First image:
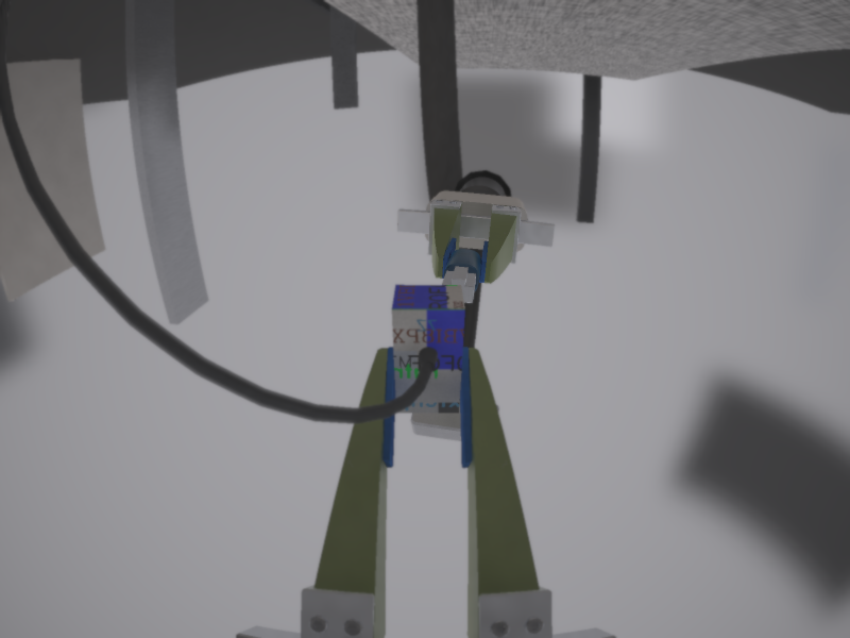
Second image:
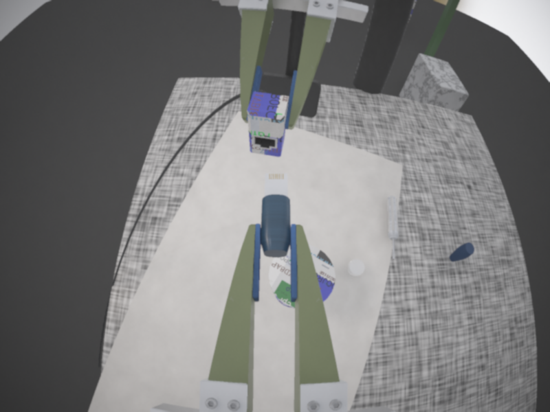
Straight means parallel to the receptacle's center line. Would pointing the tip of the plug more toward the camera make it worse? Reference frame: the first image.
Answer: Yes
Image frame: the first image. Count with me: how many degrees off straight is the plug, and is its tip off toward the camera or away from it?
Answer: 6 degrees, toward the camera.
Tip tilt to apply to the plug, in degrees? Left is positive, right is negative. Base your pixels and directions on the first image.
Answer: -9°
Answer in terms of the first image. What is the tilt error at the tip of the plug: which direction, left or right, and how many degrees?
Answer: Left, 9°
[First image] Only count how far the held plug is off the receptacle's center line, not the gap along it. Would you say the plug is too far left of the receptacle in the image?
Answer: No
